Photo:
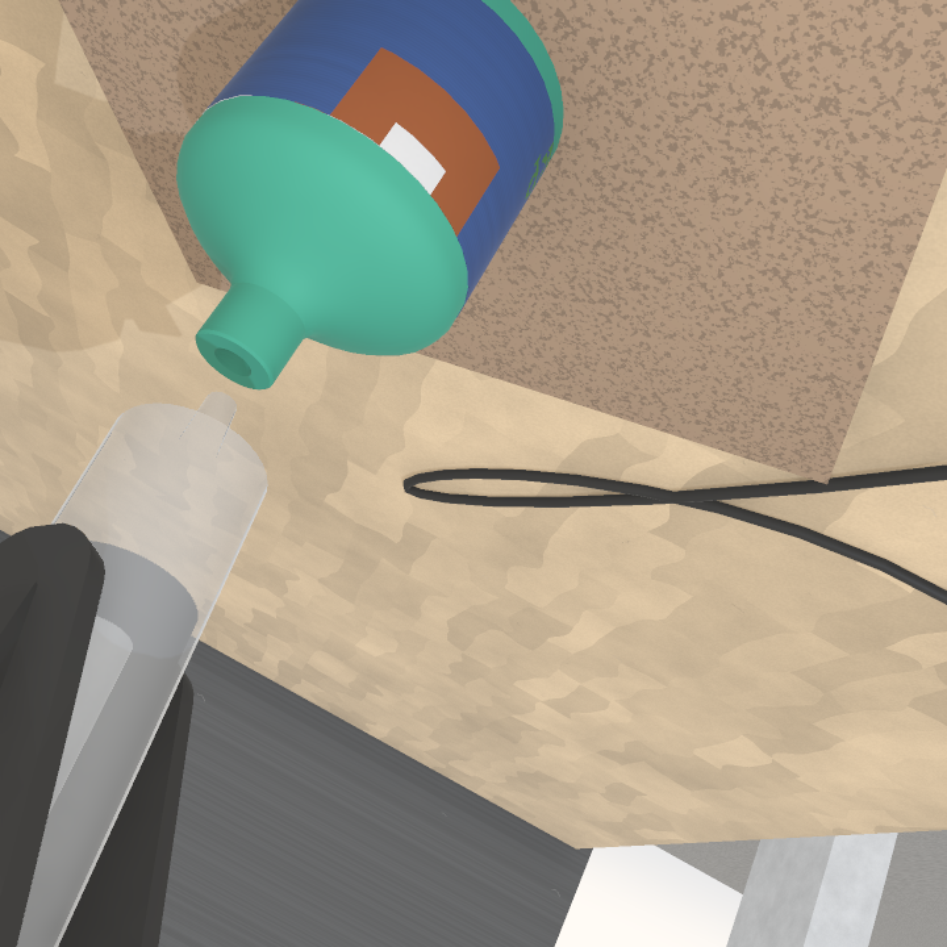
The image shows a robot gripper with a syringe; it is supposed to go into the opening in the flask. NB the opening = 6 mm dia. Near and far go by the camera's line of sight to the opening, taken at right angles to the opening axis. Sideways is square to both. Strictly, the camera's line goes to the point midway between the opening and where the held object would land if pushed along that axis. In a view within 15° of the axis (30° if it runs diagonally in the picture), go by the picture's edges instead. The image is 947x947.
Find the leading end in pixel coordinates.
(222, 403)
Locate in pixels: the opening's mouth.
(232, 362)
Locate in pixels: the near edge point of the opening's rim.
(237, 355)
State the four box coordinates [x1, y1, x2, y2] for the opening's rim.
[214, 348, 251, 376]
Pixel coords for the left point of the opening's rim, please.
(214, 350)
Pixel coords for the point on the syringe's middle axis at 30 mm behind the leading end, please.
(129, 574)
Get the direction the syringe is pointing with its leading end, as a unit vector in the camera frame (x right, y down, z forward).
[0.20, -0.72, 0.66]
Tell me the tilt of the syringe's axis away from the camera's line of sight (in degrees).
50°
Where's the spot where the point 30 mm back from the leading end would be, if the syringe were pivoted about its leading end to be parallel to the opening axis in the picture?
(94, 586)
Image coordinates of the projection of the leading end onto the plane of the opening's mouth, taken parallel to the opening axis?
(246, 368)
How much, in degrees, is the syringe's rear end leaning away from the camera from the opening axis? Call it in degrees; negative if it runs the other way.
-18
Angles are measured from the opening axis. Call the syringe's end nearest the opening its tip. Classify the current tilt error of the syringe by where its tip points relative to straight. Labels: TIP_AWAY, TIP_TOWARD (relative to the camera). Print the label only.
TIP_AWAY
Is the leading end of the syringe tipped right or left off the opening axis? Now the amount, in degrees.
left, 5°
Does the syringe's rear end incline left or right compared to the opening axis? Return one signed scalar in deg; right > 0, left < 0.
5
